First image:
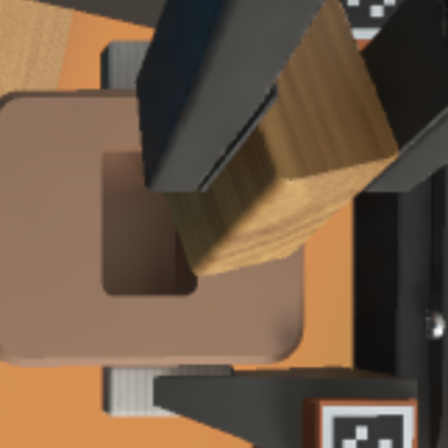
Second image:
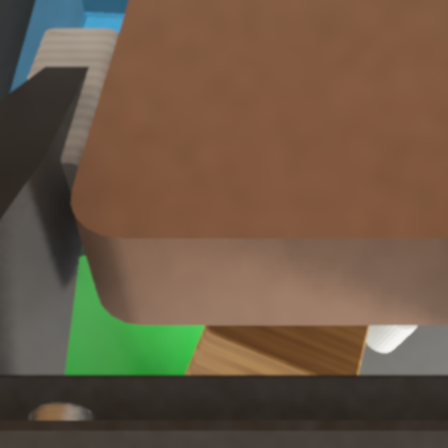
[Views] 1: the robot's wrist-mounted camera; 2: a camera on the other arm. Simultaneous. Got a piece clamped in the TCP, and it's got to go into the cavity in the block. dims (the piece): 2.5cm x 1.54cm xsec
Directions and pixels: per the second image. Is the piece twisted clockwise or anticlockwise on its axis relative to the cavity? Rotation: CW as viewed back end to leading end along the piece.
Anticlockwise

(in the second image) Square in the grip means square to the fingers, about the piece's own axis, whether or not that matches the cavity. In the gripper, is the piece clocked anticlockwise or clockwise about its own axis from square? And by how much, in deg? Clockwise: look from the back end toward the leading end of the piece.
13 degrees anticlockwise

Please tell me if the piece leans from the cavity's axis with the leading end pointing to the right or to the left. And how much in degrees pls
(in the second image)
19 degrees right

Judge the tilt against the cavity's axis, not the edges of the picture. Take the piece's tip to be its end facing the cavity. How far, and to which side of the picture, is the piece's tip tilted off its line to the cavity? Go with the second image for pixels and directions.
19° to the right

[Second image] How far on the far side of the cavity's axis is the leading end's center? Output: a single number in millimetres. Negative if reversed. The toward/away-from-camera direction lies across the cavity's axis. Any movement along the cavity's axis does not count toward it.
+0.4
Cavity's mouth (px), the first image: (149, 219)
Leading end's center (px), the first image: (215, 185)
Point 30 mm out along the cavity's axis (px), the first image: (199, 209)
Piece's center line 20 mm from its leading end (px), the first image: (266, 122)
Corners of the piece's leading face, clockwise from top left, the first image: (137, 117), (237, 95), (295, 254), (193, 279)
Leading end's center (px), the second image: (291, 321)
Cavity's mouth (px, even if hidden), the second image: (303, 149)
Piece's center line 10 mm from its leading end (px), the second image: (274, 356)
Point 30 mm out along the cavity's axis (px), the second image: (308, 288)
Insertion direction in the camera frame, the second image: [0.00, -0.76, -0.65]
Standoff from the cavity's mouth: 39.1 mm
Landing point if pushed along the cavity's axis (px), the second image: (282, 148)
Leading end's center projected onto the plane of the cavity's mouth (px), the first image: (148, 203)
